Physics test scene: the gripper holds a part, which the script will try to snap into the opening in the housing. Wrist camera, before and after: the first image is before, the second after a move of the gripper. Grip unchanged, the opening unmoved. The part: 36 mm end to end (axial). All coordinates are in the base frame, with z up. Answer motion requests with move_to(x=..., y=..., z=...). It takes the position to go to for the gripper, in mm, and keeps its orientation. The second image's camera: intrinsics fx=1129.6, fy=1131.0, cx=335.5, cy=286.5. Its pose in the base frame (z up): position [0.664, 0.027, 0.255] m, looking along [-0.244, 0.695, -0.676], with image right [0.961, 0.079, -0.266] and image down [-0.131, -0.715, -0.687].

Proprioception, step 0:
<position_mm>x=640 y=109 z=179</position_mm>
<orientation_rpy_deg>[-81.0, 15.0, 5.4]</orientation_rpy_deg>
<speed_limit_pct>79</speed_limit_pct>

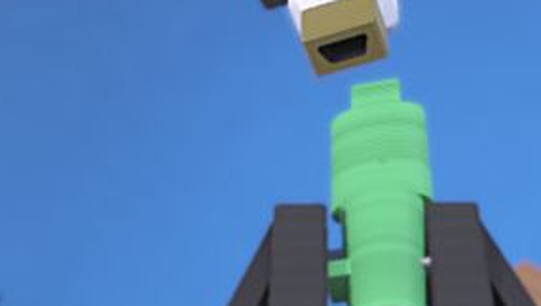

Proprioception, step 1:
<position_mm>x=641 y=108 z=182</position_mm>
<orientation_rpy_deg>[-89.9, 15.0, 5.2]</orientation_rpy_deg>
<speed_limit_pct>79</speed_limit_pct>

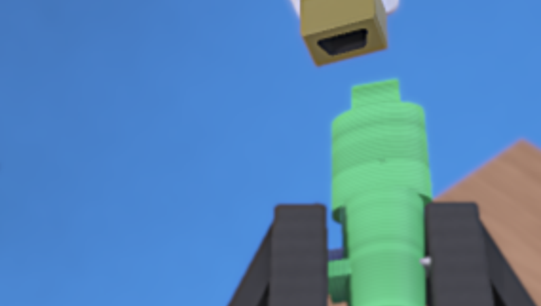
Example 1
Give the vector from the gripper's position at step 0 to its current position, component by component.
x=1 y=-1 z=3

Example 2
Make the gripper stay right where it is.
move_to(x=641, y=108, z=182)
